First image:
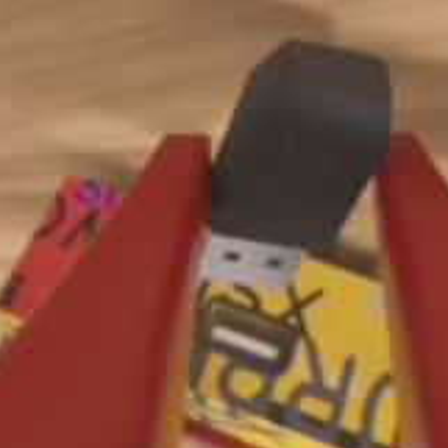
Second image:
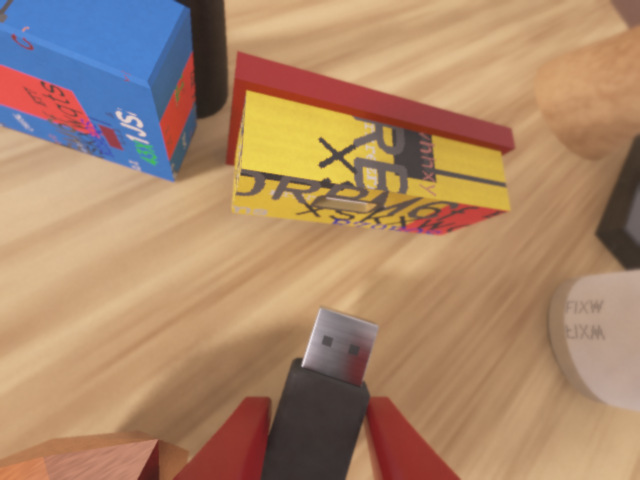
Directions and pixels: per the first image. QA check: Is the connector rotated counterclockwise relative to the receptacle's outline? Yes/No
Yes

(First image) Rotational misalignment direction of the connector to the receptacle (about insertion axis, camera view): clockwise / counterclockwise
counterclockwise

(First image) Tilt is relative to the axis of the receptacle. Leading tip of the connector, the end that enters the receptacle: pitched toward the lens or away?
Toward the lens

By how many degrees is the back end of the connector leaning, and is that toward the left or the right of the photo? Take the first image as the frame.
19°, toward the right.

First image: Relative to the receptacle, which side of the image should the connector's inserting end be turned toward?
Right

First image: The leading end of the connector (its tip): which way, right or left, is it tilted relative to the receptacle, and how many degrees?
Left, 19°
